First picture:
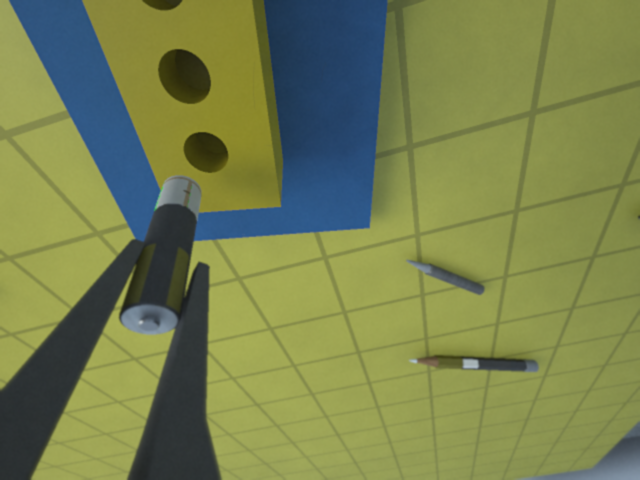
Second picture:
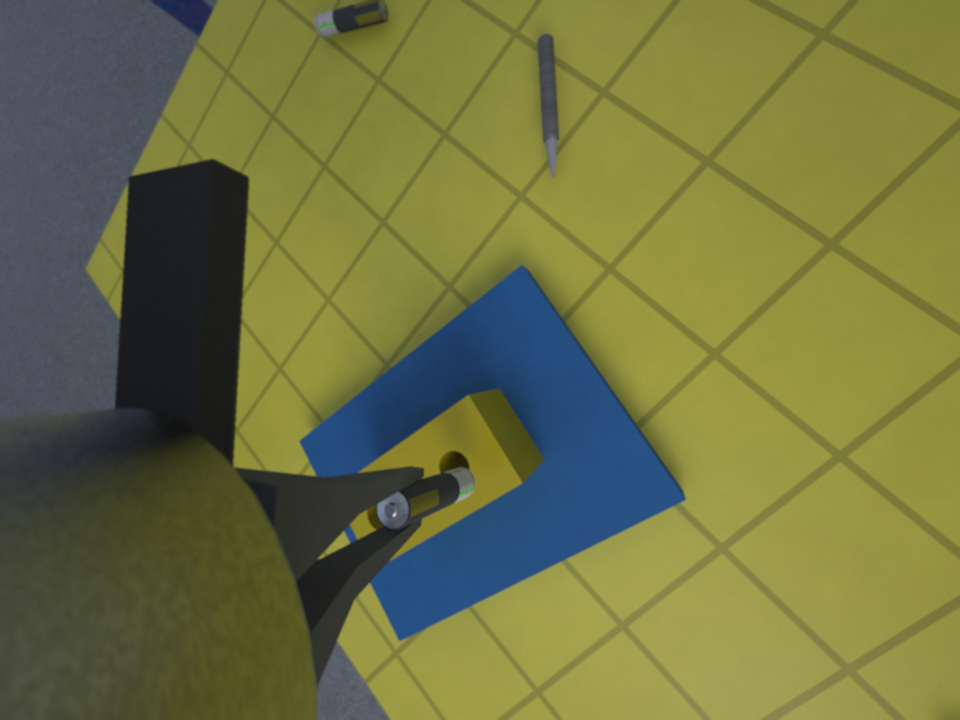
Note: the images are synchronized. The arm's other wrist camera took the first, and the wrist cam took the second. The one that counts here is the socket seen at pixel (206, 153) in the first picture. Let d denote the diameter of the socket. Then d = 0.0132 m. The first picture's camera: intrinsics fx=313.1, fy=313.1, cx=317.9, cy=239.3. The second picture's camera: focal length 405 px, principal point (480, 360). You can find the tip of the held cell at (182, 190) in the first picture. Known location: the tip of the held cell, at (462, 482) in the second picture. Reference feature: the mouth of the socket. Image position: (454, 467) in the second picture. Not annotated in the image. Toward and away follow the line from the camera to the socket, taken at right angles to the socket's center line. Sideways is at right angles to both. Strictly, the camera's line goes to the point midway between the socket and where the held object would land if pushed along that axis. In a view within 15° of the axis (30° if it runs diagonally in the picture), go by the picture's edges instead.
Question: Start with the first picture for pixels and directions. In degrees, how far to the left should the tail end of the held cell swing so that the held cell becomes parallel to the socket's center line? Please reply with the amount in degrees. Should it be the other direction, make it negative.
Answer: 7.2

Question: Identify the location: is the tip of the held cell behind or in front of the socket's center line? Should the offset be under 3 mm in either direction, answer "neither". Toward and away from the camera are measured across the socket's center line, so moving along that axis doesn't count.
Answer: Behind

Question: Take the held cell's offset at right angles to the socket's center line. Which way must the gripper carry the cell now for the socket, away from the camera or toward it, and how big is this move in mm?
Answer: Toward the camera, 8.6 mm.

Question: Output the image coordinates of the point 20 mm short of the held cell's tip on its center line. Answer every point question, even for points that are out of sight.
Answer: (171, 236)

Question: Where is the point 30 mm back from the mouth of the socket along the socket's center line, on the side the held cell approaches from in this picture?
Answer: (178, 207)

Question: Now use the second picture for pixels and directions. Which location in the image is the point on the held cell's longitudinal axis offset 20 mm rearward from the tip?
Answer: (436, 492)

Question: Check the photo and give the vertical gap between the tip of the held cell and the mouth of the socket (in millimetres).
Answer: 11.1

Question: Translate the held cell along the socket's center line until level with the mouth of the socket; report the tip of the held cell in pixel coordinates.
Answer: (474, 474)

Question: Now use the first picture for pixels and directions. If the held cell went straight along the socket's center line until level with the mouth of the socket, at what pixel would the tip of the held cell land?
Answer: (192, 172)

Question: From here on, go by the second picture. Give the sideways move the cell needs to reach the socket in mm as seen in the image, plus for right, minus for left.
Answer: -8.5 mm

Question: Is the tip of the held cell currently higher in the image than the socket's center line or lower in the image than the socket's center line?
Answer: Lower

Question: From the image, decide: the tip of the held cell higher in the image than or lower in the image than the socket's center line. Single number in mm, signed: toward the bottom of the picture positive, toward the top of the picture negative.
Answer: 1.6
